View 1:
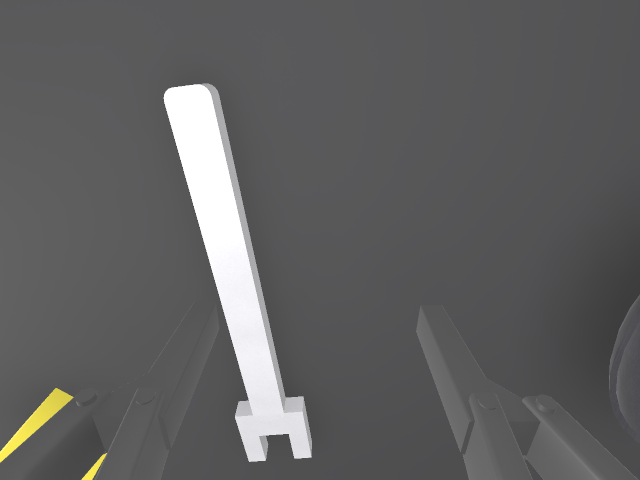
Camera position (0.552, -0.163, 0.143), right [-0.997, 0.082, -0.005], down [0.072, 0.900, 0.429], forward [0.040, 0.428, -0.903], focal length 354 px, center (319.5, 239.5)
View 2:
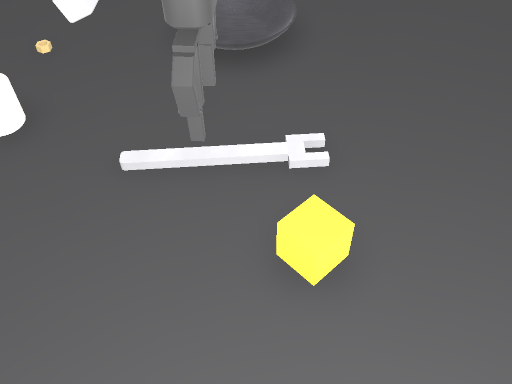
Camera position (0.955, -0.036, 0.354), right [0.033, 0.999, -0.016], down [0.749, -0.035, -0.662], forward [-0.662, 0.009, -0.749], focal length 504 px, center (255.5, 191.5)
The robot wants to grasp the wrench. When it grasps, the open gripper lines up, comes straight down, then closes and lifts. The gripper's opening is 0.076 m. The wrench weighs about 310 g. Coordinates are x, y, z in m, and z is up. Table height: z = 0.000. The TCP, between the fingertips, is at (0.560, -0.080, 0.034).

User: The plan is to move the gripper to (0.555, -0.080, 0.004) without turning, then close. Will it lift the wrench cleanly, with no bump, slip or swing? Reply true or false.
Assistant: false

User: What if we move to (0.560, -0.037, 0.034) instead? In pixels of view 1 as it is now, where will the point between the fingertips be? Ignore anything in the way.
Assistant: (326, 396)
